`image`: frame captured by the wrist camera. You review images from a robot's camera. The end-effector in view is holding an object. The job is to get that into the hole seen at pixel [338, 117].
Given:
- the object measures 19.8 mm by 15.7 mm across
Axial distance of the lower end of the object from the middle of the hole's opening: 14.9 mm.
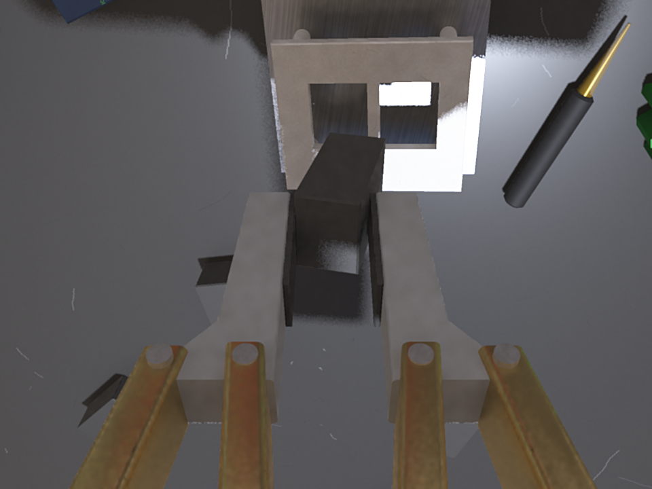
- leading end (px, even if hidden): (356, 167)
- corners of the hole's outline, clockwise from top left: (307, 83), (367, 83), (368, 149), (313, 149)
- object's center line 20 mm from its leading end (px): (342, 200)
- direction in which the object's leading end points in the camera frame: [0.22, -0.52, 0.82]
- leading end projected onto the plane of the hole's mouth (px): (360, 142)
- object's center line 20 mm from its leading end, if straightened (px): (351, 206)
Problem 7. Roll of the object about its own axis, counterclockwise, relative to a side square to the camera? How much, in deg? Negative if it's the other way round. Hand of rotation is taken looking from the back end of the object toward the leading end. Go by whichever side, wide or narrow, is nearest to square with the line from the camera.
19
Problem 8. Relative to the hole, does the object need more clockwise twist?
No.
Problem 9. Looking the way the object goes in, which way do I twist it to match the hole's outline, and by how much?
Counterclockwise, 3°
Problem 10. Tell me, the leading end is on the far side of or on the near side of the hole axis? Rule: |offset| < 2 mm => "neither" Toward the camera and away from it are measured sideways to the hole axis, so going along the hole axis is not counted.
far side
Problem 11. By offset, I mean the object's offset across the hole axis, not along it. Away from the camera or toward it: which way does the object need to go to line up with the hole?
toward
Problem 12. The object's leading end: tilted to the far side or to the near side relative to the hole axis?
far side
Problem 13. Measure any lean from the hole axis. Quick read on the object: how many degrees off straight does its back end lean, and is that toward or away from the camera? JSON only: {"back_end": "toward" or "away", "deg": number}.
{"back_end": "toward", "deg": 3}
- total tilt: 8°
